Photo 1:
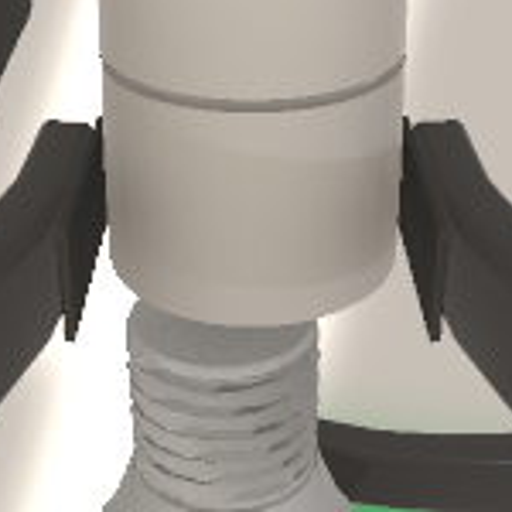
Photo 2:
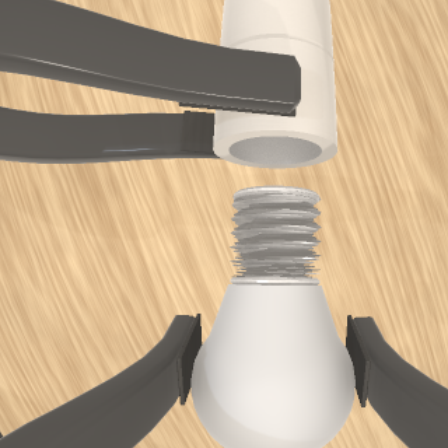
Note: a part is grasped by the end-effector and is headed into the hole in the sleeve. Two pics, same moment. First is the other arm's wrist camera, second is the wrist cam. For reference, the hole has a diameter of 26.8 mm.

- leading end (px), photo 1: (222, 315)
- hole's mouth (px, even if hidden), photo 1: (252, 247)
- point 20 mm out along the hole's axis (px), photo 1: (252, 368)
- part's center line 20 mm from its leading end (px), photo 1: (224, 425)
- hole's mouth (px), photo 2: (275, 151)
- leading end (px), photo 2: (276, 195)
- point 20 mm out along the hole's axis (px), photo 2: (274, 221)
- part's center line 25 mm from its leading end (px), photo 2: (275, 281)
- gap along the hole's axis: 12 mm
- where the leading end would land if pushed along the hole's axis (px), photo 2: (276, 156)
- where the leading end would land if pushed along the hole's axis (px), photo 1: (220, 242)
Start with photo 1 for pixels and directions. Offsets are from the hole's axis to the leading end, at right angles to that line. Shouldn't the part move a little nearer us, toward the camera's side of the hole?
Yes
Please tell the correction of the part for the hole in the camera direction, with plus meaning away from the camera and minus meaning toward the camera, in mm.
-1 mm
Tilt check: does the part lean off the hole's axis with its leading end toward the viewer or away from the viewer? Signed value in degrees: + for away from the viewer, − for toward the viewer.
0
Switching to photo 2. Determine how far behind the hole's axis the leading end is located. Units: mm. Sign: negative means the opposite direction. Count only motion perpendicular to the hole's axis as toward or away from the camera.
+4
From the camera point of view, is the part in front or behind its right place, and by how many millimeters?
Behind, 4 mm
